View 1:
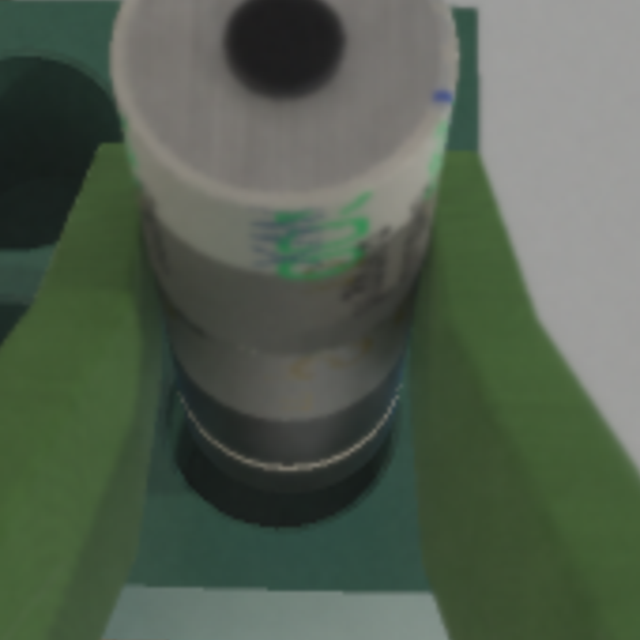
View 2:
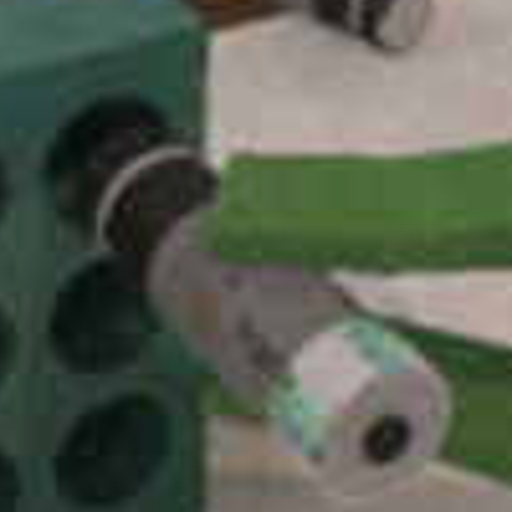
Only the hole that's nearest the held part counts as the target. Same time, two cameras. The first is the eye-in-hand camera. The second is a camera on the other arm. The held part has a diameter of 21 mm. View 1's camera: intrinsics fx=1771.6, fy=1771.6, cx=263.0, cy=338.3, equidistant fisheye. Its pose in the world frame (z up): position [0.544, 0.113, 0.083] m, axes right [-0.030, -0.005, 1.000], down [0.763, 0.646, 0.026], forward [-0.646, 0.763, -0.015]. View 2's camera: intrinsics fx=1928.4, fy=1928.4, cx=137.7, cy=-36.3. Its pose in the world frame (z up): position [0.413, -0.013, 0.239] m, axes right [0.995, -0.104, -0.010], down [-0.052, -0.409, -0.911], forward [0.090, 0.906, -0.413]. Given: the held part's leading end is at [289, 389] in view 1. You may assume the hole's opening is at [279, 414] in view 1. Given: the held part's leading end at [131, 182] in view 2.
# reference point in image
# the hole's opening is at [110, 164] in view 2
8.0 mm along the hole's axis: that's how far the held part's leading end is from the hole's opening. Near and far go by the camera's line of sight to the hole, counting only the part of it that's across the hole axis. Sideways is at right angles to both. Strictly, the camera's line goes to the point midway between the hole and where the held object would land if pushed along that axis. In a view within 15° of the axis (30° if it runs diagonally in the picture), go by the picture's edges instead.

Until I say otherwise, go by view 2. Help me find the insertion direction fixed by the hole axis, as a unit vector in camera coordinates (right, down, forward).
[-0.46, -0.36, 0.81]
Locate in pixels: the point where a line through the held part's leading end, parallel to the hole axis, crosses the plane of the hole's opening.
[108, 159]
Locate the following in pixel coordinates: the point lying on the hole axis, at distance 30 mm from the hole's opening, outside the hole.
[202, 254]
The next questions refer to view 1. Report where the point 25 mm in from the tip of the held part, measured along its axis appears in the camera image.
[288, 301]
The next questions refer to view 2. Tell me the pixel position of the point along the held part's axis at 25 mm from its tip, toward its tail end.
[210, 261]
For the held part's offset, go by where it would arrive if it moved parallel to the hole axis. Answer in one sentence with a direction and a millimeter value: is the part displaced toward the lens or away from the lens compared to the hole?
It is displaced 0.9 mm toward the lens.
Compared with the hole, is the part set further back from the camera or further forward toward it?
Further forward
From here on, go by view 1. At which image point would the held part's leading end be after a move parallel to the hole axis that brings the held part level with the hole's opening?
[288, 412]
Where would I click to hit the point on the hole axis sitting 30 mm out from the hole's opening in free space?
[280, 316]
